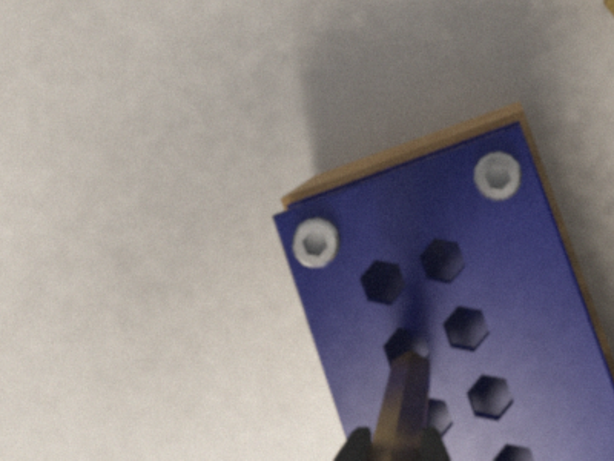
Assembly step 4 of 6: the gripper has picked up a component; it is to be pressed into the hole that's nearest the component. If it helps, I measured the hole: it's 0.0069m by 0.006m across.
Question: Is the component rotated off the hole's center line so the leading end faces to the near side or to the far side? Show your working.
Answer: Leading end at (411, 371)
20 mm back along its center line: (398, 443)
If it were straight, that would be at (390, 449)
The difference has a component of 7.9 px to the near side
At about 9.06 px/mm, that's 7.9 / 9.06 = 0.9 mm
Its back end leans asin(0.9 / 20) = 3° that way, so its leading end points to the far side
=> far side
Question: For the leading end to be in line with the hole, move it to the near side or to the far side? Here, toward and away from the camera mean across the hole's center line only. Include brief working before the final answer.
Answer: Leading end at (411, 371), hole at (406, 350)
Gap along the axis ≈ 0.3 mm
Pushed straight in, it lands at (411, 370)
Its miss has a component of 17.1 px to the far side
Scale that way ≈ 7.22 px/mm
Offset = 17.1 / 7.22 = 2.4 mm
=> near side
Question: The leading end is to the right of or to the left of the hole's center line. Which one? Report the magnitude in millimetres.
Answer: right, 1.6 mm
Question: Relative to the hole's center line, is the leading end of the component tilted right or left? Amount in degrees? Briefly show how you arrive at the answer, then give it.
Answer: Leading end at (411, 371)
20 mm back along its center line: (398, 443)
If it were straight, that would be at (390, 449)
The difference has a component of 6.6 px right
At about 8.75 px/mm, that's 6.6 / 8.75 = 0.8 mm
Its back end leans asin(0.8 / 20) = 2° that way, so its leading end points left
=> left, 2°
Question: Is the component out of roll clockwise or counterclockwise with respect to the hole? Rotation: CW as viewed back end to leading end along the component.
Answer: clockwise
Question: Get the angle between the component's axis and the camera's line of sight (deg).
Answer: 22°
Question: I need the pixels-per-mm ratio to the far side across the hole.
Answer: 7.2
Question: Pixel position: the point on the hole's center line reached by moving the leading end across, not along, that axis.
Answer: (405, 351)
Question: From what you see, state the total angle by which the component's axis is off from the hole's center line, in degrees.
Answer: 3°
